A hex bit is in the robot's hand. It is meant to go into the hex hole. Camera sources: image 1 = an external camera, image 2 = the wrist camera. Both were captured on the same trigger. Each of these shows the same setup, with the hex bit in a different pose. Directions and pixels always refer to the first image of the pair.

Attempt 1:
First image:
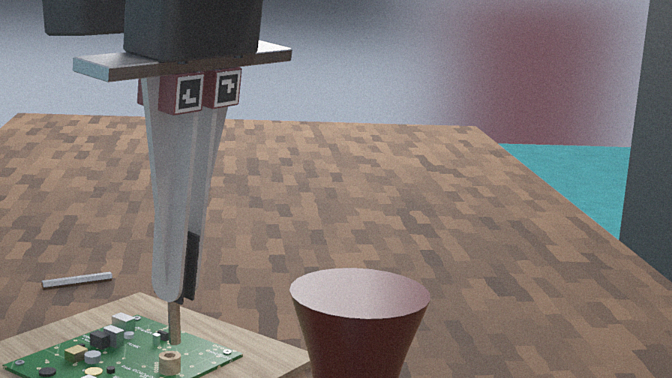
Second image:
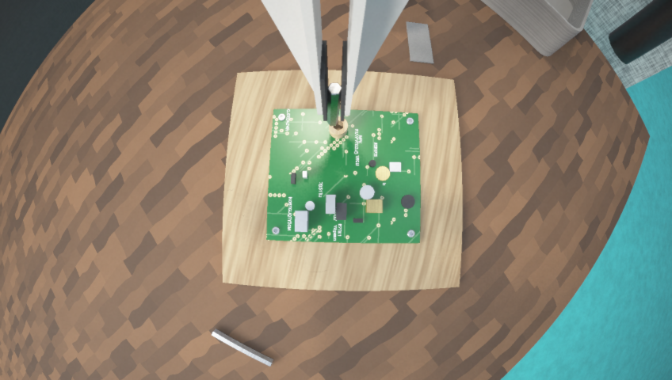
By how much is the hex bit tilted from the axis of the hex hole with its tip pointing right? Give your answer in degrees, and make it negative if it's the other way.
+2
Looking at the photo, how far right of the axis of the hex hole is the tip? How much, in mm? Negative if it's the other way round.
+2
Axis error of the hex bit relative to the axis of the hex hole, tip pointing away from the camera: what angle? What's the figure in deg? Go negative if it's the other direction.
0
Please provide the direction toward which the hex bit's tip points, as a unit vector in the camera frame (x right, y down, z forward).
[-0.02, 0.96, 0.26]

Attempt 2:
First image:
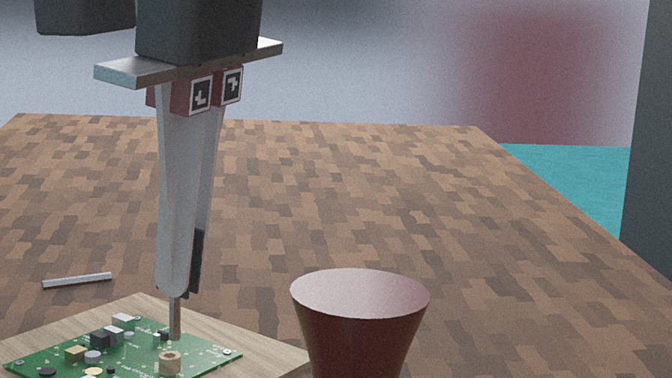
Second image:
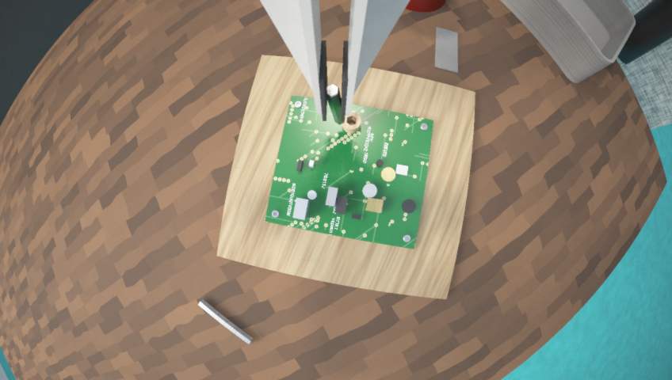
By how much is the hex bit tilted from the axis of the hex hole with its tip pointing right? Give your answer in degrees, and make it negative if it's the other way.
0
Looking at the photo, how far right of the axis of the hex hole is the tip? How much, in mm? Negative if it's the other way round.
+2
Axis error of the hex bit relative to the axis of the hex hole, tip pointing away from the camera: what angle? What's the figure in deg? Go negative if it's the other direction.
-4
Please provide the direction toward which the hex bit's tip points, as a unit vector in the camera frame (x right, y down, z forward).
[-0.04, 0.98, 0.19]

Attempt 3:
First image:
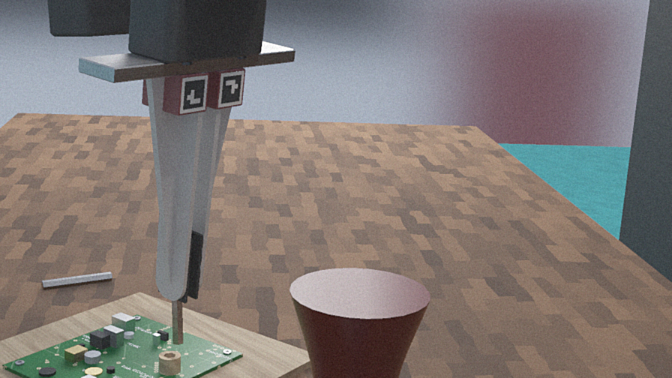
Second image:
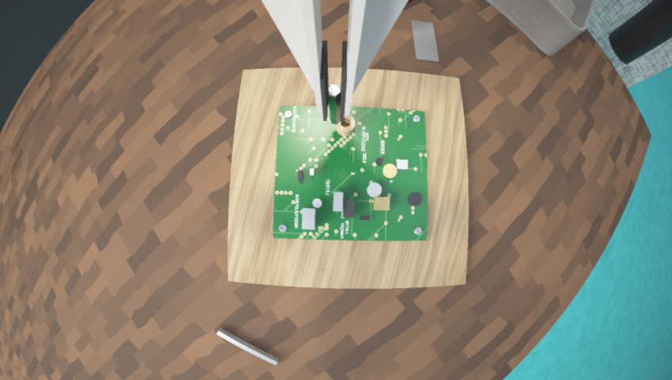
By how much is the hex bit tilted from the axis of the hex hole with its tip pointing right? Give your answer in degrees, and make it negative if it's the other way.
+2
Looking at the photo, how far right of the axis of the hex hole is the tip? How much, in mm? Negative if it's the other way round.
+4
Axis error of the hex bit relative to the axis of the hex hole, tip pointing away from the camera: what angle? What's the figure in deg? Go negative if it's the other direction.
-3
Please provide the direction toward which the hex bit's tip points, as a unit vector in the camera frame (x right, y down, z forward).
[-0.01, 0.98, 0.21]

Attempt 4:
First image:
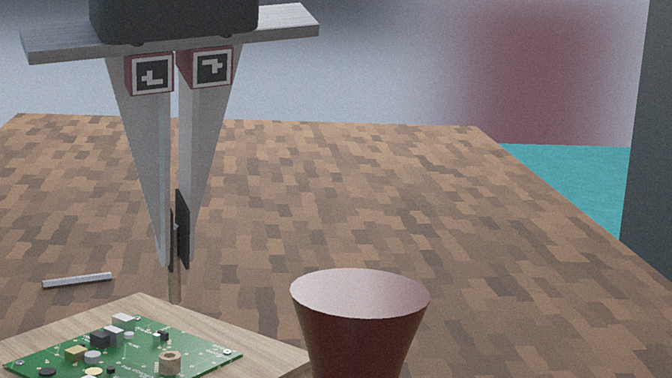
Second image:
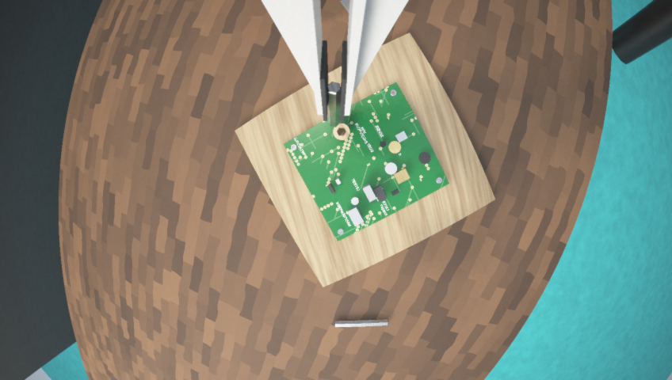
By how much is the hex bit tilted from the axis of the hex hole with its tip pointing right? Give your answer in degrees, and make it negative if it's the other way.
+2
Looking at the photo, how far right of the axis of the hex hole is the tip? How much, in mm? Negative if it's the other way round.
+2
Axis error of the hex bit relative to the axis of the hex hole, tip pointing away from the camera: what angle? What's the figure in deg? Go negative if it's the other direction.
+15
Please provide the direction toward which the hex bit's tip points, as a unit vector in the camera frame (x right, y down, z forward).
[-0.06, 0.87, 0.49]
